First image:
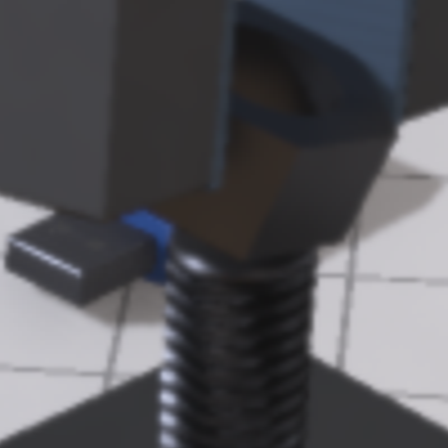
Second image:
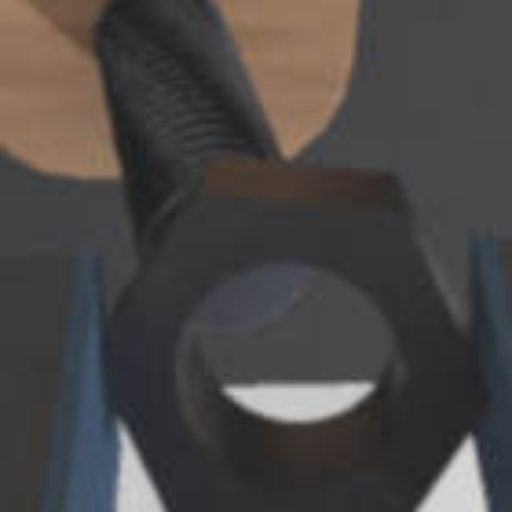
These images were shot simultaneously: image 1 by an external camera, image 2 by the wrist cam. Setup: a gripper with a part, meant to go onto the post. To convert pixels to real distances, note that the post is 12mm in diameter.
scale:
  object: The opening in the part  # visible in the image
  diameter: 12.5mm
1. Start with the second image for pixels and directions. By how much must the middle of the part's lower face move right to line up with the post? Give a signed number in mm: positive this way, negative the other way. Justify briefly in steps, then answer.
Leading end at [293, 318], post at [230, 256]
Gap along the axis ≈ 5.6 mm
Pushed straight on, it lands at [275, 268]
Its miss has a component of 38.6 px right
Scale that way ≈ 15.33 px/mm
Offset = 38.6 / 15.33 = 2.5 mm
Answer: -2.5
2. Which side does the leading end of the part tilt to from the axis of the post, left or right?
Right
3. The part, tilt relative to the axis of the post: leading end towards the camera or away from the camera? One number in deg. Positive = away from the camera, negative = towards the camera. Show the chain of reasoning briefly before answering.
Leading end at [293, 318]
10 mm back along its center line: [289, 376]
If it were straight, that would be at [332, 423]
The difference has a component of 50.5 px towards the camera
At about 15.38 px/mm, that's 50.5 / 15.38 = 3.3 mm
Its tail end leans asin(3.3 / 10) = 19° that way, so its leading end points away from the camera
Answer: +19
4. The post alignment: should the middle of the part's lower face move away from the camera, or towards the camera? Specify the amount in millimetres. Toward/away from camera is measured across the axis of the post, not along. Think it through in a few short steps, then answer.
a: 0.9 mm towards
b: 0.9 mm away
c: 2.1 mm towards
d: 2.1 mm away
The second image: leading end at [293, 318], post at [230, 256]
The first image: leading end at [209, 180], post at [244, 236]
Let g be the gap along the axis, d the offset away from the second image's camera, and s the offset to the right in the second image
s ≈ 2.5 mm
In the second image it looks 4.7 mm out along the axis: 0.54 g + 0.84 d - 0.02 s = 4.7
In the first image it looks 4.1 mm out along the axis: 0.87 g + 0.19 d - 0.45 s = 4.1
Solving: g = 5.5 mm, d = 2.1 mm
Answer: c
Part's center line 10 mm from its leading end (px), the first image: [264, 69]
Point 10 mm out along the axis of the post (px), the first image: [250, 120]
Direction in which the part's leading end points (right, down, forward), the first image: [-0.30, 0.72, 0.63]
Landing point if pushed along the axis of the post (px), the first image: [206, 245]
